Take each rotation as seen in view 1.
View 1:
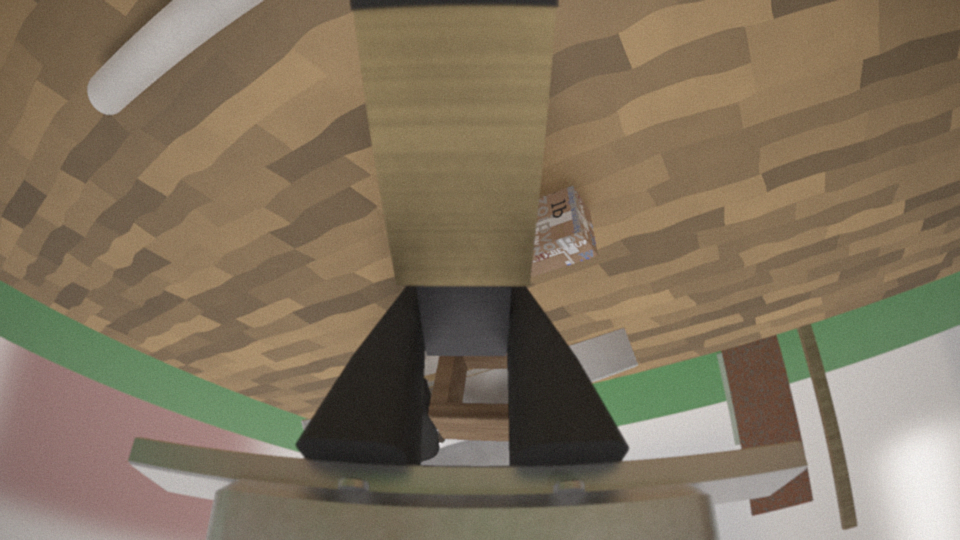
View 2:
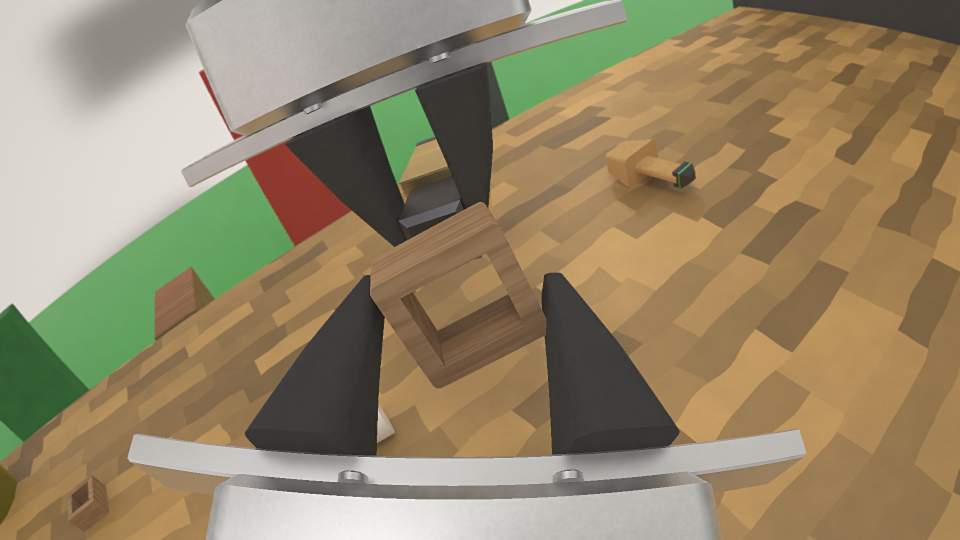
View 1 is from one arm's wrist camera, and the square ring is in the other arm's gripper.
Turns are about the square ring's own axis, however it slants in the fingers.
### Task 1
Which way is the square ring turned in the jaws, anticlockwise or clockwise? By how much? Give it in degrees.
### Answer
Clockwise, 26 degrees
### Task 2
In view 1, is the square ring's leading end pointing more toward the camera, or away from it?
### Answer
Toward
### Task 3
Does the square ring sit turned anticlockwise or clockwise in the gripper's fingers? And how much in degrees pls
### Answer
Clockwise, 26 degrees
